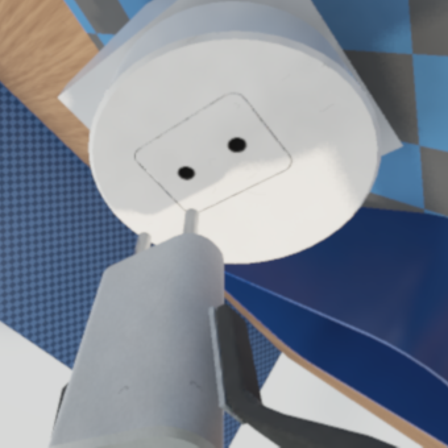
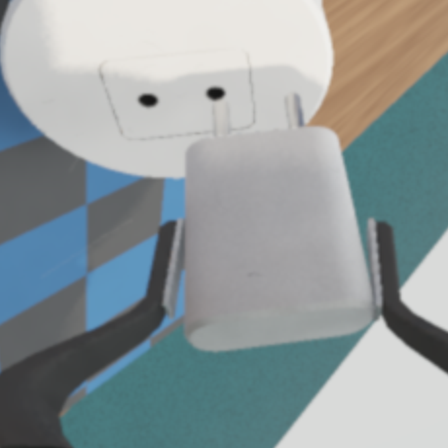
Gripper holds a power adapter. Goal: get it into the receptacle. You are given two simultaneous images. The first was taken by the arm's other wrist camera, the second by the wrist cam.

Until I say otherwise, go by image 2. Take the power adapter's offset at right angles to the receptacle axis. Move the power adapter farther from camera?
Yes
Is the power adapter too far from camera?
No
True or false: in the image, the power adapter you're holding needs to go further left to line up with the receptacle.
True
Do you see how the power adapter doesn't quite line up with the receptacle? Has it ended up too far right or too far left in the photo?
It's ended up too far right.
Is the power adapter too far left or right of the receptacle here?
right
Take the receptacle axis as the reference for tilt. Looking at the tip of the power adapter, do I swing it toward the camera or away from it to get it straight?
Away
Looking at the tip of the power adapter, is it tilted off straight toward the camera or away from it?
Toward
